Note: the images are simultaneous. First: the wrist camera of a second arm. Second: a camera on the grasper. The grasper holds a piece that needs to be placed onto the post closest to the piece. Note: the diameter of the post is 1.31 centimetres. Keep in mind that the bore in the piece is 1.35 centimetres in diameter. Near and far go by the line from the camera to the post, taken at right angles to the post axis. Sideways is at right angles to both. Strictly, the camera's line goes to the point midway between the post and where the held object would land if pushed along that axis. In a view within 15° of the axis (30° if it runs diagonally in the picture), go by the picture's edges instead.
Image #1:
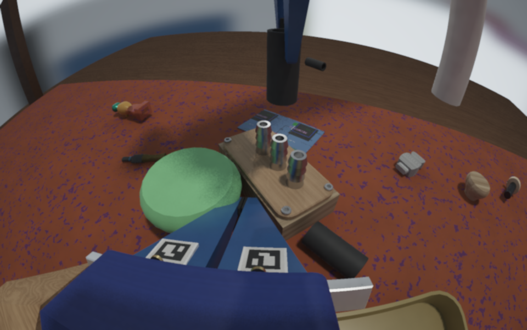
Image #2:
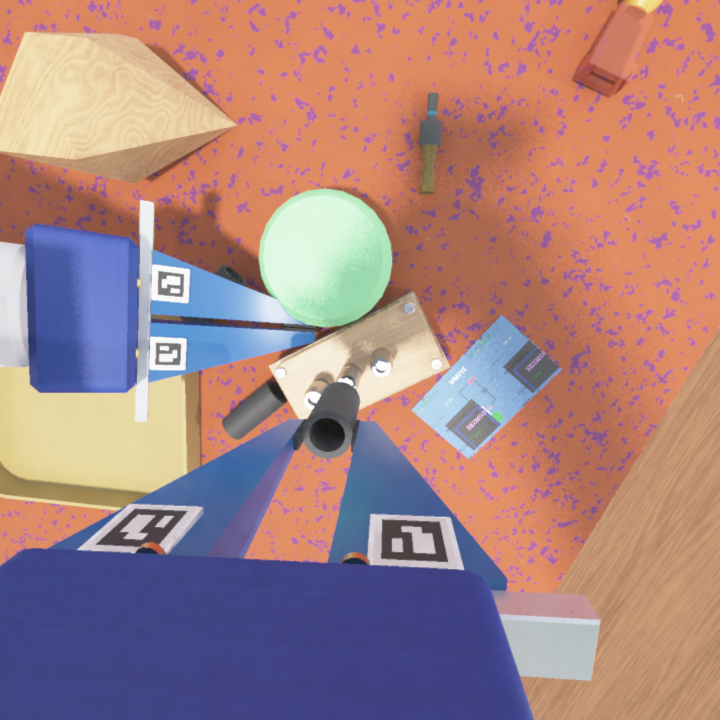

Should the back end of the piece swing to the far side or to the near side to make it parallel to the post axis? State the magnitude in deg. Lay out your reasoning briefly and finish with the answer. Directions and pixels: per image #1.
If it were straight, the piece would be seen about 64° from end-on
It's seen about 64° from end-on
Its back end leans 64 - 64 = 0°
Final answer: 0°
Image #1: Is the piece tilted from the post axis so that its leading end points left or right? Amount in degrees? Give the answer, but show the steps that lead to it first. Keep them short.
Leading end at [281, 99]
30 mm back along its center line: [283, 52]
If it were straight, that would be at [283, 52]
The difference has a component of 0.0 px right
At about 1.8 px/mm, that's 0.0 / 1.8 = 0.0 mm
Its back end leans asin(0.0 / 30) = 0° that way
Final answer: 0°
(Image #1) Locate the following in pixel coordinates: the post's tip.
[279, 138]
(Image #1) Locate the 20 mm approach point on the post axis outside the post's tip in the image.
[281, 112]
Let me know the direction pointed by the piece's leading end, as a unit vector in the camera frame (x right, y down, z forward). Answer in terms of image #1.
[0.00, 0.73, 0.68]
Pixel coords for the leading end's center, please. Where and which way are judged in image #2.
[340, 400]
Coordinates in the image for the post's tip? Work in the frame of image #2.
[346, 384]
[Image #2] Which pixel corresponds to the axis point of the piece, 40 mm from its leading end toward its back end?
[328, 432]
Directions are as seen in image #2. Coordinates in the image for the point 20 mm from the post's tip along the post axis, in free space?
[342, 394]
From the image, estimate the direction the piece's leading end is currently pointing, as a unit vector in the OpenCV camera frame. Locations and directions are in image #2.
[0.07, -0.21, 0.98]
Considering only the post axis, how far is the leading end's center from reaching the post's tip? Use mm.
29.7 mm
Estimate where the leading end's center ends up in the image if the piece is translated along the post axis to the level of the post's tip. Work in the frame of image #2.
[346, 384]
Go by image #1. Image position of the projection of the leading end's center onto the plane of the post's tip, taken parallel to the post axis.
[279, 138]
